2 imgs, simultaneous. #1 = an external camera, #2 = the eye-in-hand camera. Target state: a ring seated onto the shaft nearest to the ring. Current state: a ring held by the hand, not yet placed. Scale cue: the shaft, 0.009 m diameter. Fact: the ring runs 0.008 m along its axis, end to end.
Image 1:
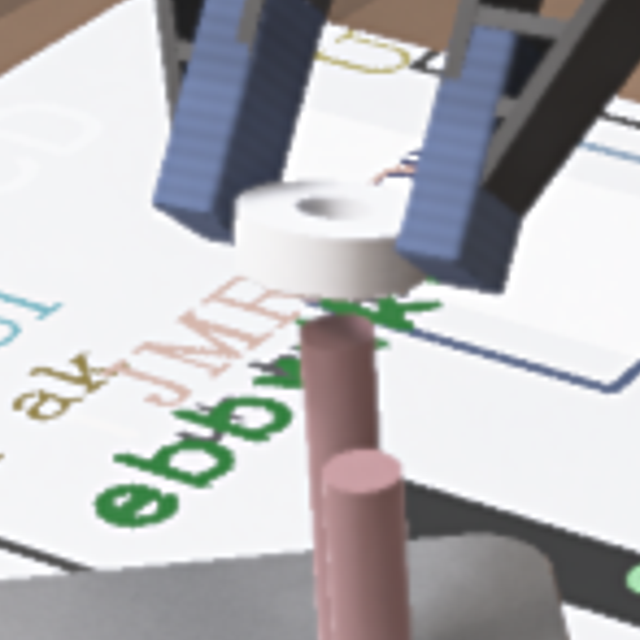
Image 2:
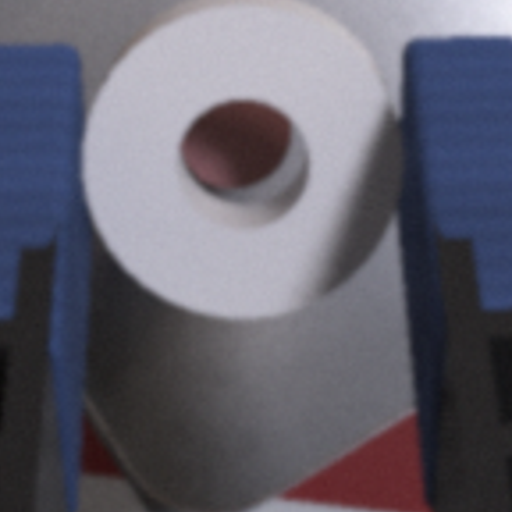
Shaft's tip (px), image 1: (337, 331)
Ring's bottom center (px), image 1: (332, 270)
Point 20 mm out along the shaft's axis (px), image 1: (327, 180)
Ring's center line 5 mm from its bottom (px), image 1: (334, 229)
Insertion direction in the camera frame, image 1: [0.01, 0.86, 0.52]
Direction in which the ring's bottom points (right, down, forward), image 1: [-0.09, 0.94, 0.33]
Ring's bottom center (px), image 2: (243, 142)
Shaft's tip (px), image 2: (234, 131)
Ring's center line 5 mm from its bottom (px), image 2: (243, 157)
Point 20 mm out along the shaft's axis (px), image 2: (234, 127)
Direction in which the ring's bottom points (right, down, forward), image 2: [-0.01, -0.27, 0.96]
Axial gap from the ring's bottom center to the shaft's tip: 7.7 mm
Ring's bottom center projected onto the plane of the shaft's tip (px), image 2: (243, 142)
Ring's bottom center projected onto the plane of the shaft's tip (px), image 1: (335, 326)
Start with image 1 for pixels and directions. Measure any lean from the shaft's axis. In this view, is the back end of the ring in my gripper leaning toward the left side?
No
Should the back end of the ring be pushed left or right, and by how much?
Left, 6°
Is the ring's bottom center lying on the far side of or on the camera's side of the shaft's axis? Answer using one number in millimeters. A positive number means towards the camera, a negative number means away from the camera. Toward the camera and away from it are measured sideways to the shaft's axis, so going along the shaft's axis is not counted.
-1.1
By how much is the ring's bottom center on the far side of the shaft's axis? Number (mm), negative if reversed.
1.1
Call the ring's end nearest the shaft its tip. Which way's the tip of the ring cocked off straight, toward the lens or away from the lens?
Toward
